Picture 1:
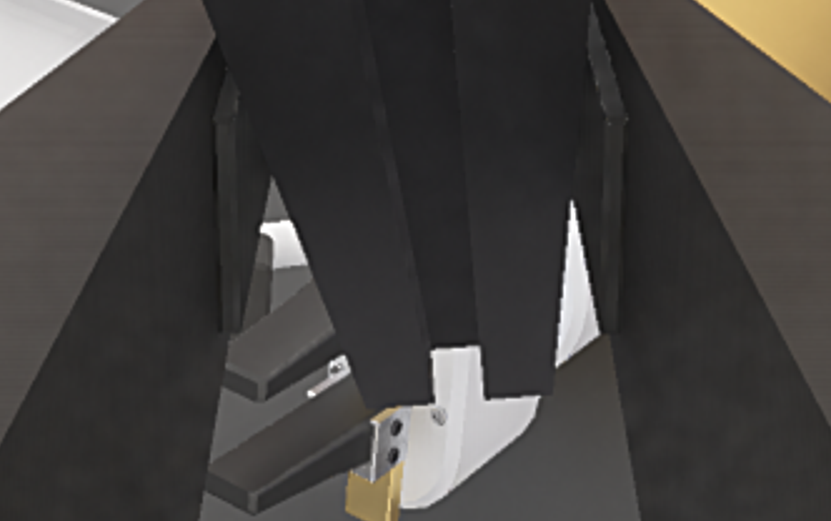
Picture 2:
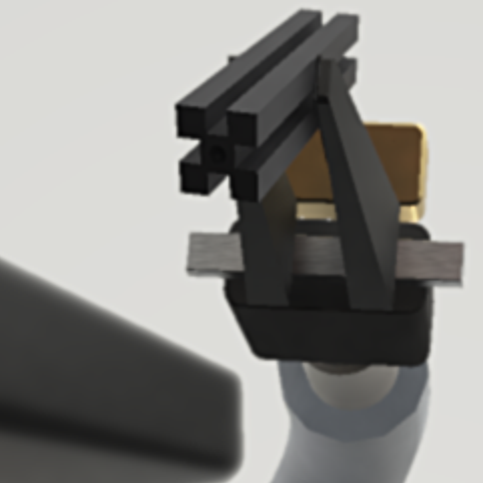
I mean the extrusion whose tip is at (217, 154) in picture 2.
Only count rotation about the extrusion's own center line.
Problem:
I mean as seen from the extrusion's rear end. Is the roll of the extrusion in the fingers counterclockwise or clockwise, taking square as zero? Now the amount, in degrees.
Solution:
counterclockwise, 4°
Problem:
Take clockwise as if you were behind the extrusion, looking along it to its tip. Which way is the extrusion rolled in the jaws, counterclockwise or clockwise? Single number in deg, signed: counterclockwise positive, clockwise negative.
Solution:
4
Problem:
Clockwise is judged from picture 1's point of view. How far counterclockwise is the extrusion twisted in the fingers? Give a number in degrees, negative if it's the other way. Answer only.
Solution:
4
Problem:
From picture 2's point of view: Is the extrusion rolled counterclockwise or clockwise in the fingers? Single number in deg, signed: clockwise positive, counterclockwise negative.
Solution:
4
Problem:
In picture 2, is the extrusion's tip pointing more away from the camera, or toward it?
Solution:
toward
